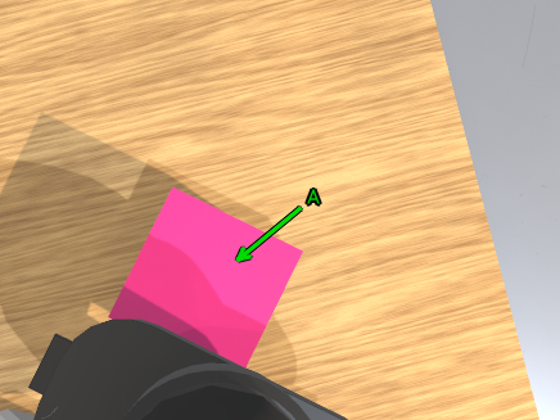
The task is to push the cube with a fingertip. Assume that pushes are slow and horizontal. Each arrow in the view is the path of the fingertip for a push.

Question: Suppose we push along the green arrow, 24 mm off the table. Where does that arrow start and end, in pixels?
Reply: From [300, 208] to [238, 259]

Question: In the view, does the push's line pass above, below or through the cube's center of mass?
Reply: Through it

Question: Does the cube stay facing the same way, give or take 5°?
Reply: Yes.
